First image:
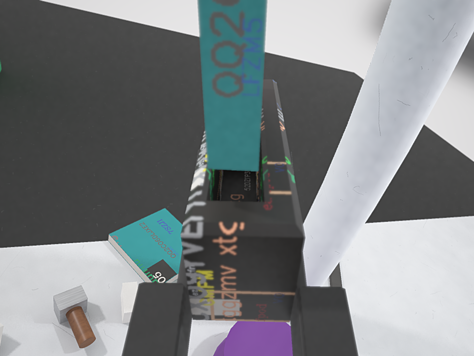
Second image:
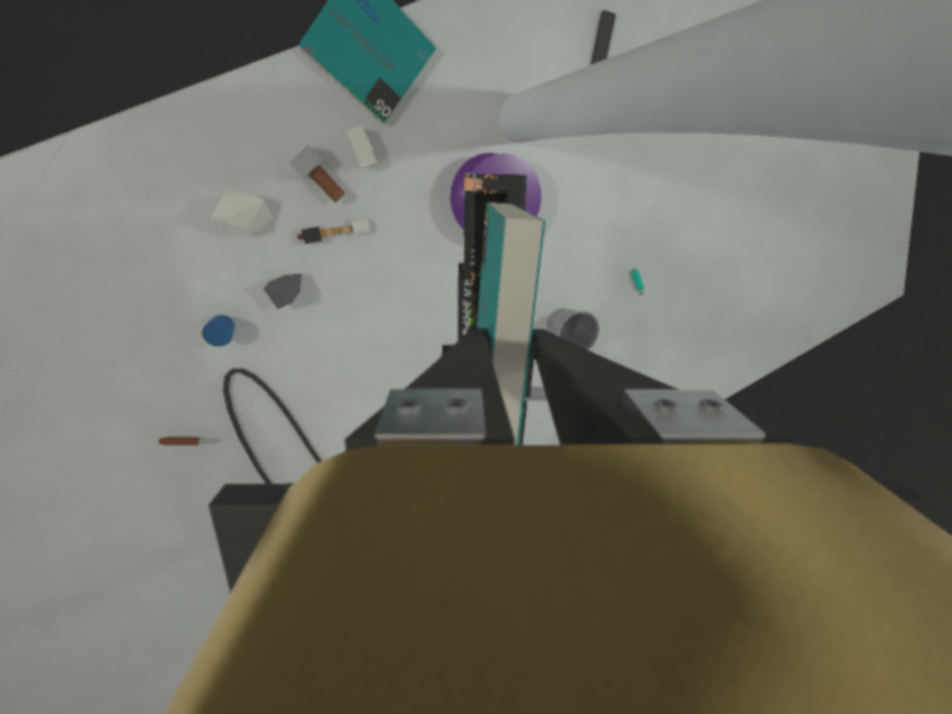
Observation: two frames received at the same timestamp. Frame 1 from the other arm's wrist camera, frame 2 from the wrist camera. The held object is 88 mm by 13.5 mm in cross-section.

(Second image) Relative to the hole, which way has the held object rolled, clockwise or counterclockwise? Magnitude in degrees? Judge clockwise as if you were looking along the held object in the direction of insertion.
Clockwise, 3 deg
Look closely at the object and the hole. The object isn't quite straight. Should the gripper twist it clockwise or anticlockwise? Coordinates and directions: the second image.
anticlockwise
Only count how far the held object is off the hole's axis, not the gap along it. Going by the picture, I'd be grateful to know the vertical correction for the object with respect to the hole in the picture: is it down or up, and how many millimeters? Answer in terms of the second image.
Up, 3 mm
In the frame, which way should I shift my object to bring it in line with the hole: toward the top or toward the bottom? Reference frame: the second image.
top
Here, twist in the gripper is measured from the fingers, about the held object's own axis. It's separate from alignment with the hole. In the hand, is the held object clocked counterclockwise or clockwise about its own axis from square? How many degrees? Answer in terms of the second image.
Clockwise, 3 deg
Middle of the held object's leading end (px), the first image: [243, 103]
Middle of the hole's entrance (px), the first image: [239, 124]
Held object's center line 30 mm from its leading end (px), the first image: [245, 14]
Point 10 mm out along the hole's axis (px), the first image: [239, 101]
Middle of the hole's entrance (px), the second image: [488, 279]
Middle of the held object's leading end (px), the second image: [492, 289]
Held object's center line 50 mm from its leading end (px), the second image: [500, 315]
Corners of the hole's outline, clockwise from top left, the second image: [474, 192], [507, 193], [500, 355], [472, 355]
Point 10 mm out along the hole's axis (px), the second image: [489, 283]
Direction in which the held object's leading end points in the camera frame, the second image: [-0.03, -0.37, 0.93]
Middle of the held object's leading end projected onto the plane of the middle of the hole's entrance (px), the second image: [491, 284]
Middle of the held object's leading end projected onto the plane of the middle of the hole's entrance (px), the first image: [243, 128]
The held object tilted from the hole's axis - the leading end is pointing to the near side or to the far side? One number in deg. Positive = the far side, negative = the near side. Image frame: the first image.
0
